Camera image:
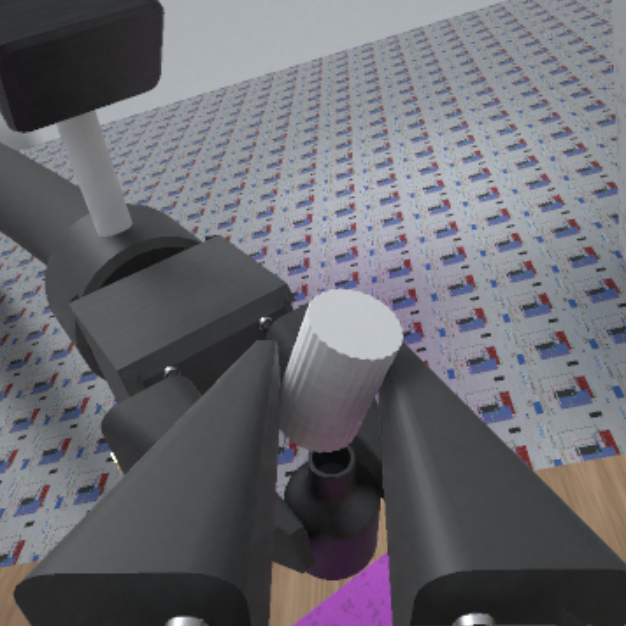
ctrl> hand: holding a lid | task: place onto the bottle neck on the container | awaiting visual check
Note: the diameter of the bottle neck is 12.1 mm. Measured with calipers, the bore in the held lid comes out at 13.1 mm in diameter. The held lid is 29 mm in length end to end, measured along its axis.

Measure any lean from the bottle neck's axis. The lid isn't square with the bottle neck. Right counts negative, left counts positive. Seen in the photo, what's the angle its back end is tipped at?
-16.6°
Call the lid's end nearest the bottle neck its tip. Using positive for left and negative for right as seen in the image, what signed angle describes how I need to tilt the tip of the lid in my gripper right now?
-16.6°
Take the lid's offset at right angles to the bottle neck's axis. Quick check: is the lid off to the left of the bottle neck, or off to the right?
It's off to the left.
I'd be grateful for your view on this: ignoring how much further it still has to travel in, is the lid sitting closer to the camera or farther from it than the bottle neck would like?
closer
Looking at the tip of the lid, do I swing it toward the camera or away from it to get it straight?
Away
